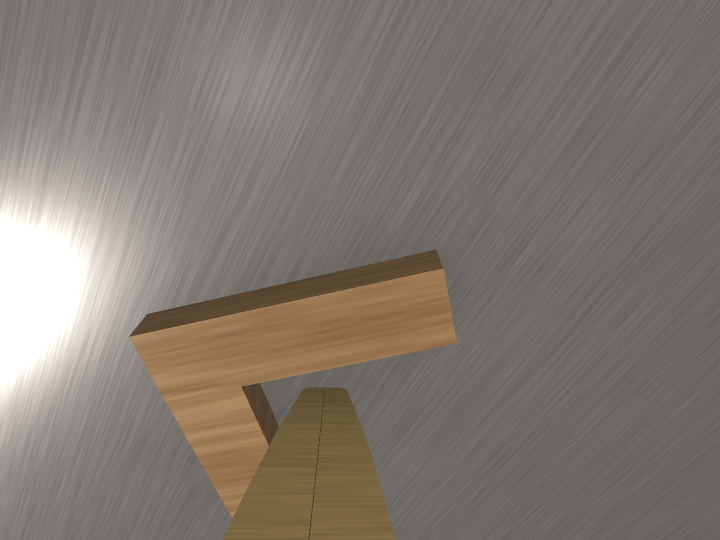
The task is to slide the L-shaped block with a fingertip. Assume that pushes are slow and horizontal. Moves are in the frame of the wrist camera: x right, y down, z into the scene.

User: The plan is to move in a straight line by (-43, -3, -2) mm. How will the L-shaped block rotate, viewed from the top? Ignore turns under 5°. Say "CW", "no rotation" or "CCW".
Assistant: no rotation

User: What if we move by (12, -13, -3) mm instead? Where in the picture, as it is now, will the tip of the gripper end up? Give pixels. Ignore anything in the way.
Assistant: (362, 356)

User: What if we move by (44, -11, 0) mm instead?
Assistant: (461, 359)
